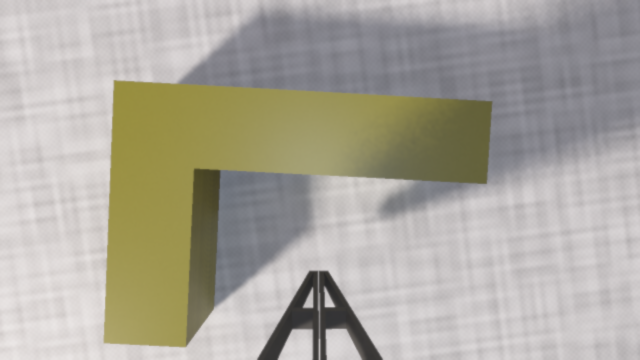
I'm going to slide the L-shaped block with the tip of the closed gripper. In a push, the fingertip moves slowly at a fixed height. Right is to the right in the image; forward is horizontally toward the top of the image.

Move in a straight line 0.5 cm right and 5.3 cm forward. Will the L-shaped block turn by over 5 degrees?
Yes.
